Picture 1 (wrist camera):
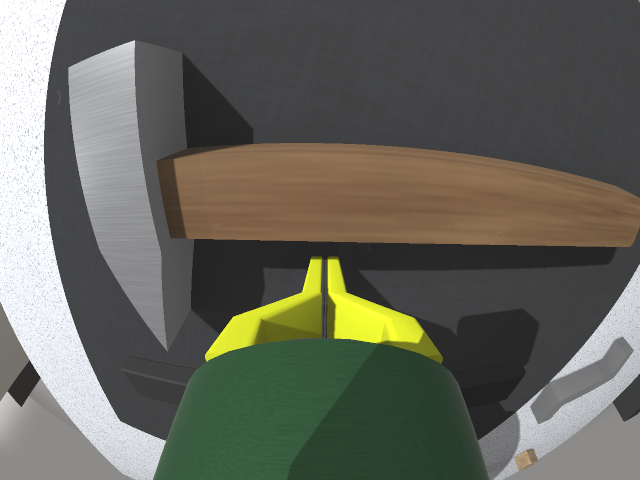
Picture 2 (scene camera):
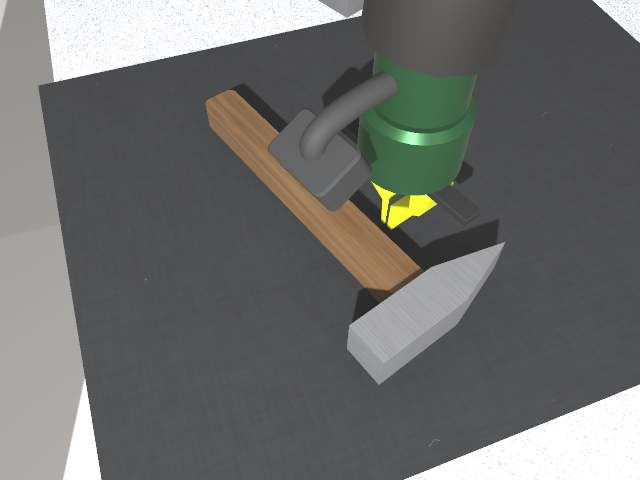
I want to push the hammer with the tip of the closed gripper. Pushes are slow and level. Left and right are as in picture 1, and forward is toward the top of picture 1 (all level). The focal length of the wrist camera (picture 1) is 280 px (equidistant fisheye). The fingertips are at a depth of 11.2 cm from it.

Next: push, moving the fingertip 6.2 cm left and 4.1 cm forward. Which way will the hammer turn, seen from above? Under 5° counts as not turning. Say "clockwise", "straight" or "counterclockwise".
straight

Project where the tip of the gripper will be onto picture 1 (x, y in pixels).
[163, 186]

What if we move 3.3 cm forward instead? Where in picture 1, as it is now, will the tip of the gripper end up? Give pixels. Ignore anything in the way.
[325, 202]

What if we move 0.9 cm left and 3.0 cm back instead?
[304, 332]
